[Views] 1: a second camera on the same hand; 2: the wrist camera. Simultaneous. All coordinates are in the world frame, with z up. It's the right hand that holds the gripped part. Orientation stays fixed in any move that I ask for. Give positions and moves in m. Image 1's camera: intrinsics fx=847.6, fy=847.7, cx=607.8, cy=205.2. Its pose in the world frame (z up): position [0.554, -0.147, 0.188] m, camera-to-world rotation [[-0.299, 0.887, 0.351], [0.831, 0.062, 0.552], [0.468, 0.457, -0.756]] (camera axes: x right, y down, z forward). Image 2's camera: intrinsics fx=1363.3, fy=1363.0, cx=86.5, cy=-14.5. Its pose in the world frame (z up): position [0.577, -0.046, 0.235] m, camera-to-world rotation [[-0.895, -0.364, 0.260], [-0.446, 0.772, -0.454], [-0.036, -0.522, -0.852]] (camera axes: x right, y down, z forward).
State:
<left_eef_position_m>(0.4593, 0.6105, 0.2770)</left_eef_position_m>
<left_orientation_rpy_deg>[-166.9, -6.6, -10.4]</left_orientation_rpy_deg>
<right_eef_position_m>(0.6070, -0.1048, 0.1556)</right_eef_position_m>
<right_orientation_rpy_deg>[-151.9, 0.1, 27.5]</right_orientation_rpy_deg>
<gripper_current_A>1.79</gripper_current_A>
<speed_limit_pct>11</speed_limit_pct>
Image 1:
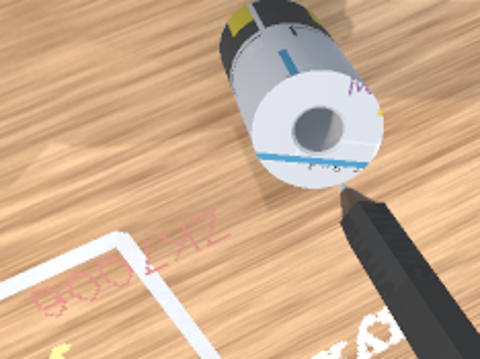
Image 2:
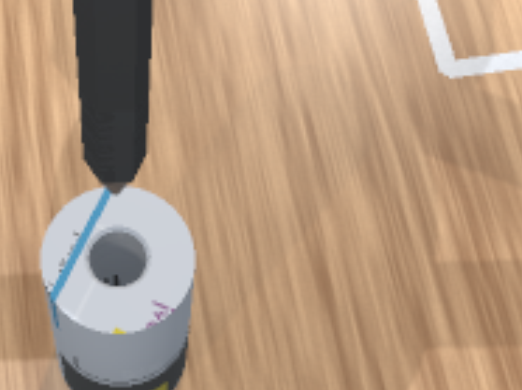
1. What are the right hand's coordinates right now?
(0.6070, -0.1048, 0.1556)

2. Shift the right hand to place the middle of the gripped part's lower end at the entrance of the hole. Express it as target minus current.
(-0.0004, 0.0009, -0.0211)

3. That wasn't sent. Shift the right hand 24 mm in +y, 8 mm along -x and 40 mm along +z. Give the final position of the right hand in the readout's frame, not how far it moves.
(0.5990, -0.0808, 0.1956)
